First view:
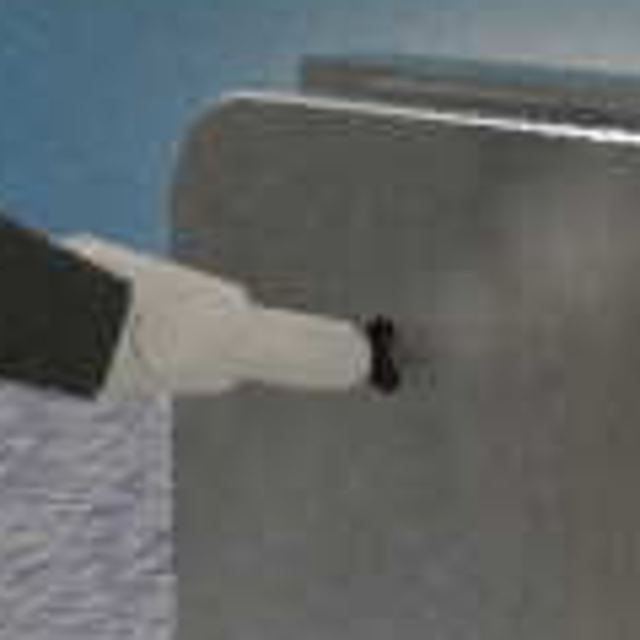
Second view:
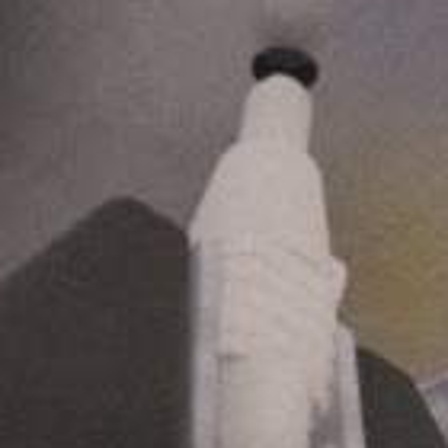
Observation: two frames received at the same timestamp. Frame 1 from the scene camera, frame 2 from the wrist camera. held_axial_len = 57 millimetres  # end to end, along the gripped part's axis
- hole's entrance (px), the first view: (384, 355)
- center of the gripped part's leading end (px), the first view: (359, 359)
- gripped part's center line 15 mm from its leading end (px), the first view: (194, 334)
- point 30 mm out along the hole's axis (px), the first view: (70, 395)
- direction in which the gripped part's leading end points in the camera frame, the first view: [0.86, 0.14, 0.49]
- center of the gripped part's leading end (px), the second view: (280, 92)
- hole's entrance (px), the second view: (284, 70)
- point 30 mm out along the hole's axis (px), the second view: (244, 376)
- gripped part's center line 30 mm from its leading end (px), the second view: (244, 341)
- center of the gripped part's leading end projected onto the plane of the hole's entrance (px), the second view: (283, 71)
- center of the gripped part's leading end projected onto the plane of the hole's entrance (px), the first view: (384, 356)
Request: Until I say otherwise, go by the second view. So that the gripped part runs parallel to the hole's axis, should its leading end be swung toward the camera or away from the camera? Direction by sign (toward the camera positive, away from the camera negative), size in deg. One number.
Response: 15
